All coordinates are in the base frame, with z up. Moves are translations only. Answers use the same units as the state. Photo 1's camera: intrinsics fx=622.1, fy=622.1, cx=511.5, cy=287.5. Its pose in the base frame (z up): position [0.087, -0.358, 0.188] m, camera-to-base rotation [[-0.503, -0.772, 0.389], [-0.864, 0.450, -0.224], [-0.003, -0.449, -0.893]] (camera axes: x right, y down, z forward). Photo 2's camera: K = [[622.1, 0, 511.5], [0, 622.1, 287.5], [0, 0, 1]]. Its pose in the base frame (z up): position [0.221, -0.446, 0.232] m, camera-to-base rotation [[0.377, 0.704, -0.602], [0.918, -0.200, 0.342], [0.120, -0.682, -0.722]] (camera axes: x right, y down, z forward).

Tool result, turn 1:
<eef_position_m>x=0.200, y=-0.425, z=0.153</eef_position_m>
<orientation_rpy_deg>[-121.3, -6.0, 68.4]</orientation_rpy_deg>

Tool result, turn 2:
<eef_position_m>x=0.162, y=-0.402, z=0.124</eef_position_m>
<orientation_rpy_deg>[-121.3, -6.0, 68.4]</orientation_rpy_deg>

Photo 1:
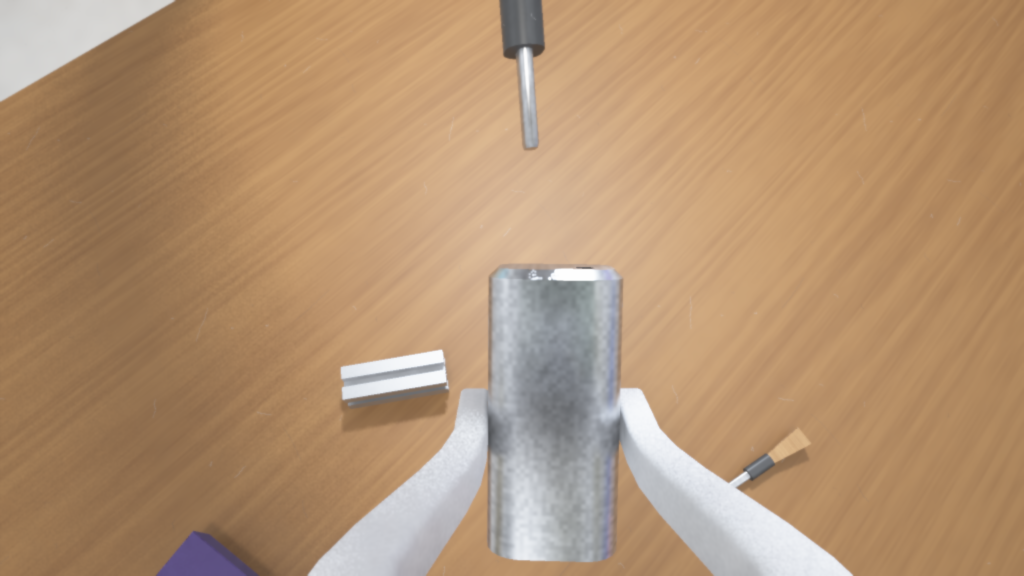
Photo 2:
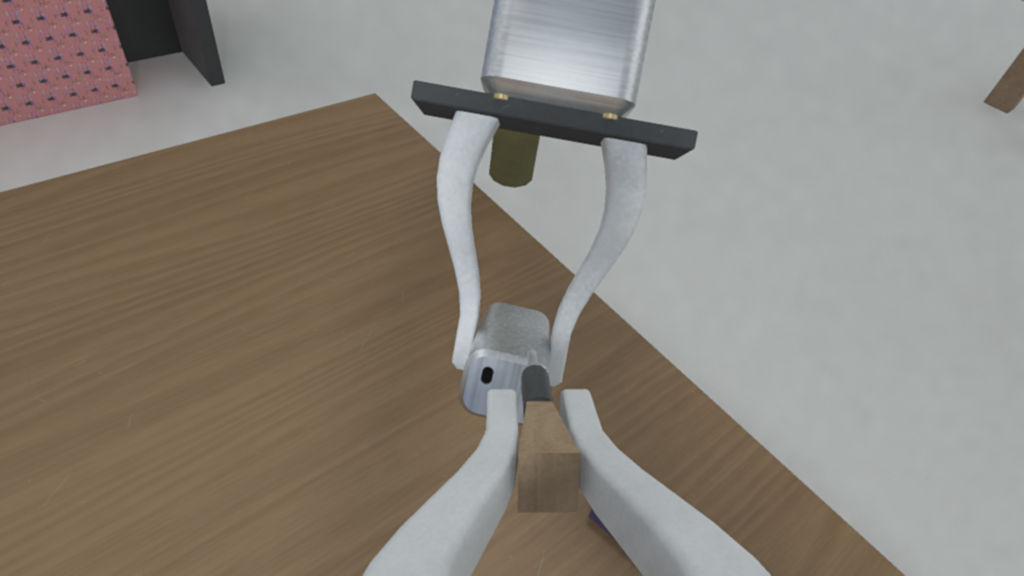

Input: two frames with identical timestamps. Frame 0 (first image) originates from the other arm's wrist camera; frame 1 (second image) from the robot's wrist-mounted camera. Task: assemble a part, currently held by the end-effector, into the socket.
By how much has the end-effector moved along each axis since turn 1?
x=-0.038, y=0.023, z=-0.029
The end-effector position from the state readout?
x=0.162, y=-0.402, z=0.124
